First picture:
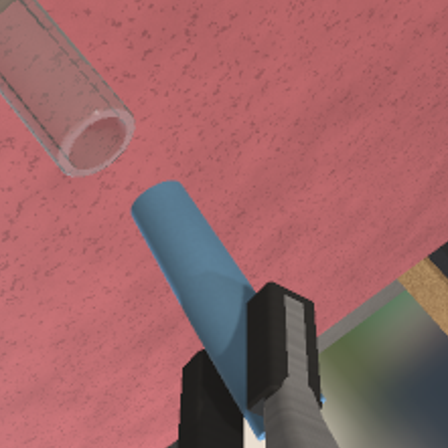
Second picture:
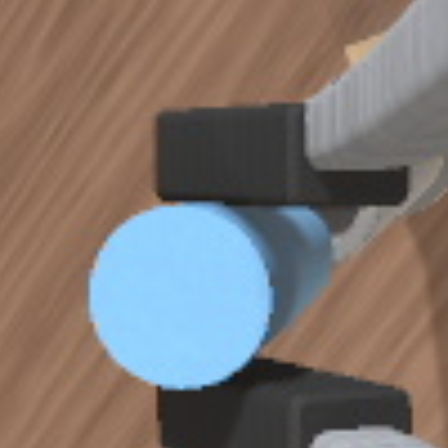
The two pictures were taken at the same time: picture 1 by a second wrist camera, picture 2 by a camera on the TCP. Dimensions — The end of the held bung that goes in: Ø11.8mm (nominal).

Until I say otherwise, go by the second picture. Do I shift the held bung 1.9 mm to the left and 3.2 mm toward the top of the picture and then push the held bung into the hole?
Not yet. Swing the held bung's rear end 4° to the left and 6° toward the bottom of the picture, pivoting on its tip. Then make that move, and guide it straight in.
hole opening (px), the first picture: (98, 143)
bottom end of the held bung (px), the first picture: (156, 200)
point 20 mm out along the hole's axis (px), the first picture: (162, 222)
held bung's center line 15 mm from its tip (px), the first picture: (200, 270)
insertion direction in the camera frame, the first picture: [-0.61, -0.76, 0.24]
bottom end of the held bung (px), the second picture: (278, 254)
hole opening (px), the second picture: (299, 193)
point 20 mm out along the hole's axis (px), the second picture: (252, 222)
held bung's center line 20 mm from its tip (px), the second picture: (240, 270)
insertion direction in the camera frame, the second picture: [0.41, -0.15, 0.90]
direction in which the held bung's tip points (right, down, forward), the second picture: [0.35, -0.04, 0.94]
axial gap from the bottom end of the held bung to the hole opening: 17.7 mm
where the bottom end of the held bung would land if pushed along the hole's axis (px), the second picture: (317, 225)
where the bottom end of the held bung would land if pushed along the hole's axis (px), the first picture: (98, 129)
